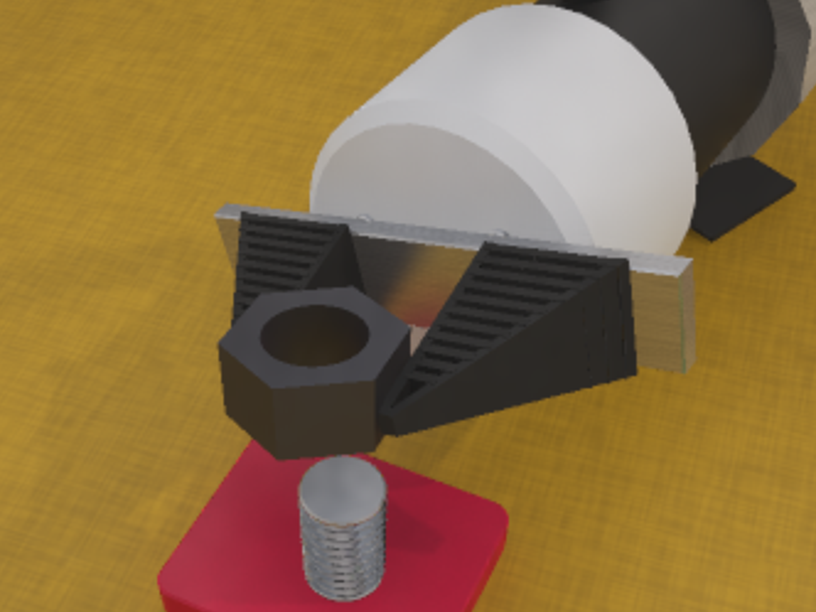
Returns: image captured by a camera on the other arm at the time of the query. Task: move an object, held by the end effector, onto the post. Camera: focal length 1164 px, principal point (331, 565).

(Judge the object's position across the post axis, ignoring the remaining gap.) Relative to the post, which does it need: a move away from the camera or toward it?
toward
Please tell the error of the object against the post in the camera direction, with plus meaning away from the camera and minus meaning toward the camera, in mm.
+1.3 mm
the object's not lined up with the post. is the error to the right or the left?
to the left
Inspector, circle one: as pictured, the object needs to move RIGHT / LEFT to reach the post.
Right
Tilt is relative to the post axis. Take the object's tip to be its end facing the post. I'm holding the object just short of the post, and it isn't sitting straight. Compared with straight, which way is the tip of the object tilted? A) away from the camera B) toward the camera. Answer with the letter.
B
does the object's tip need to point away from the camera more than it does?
yes
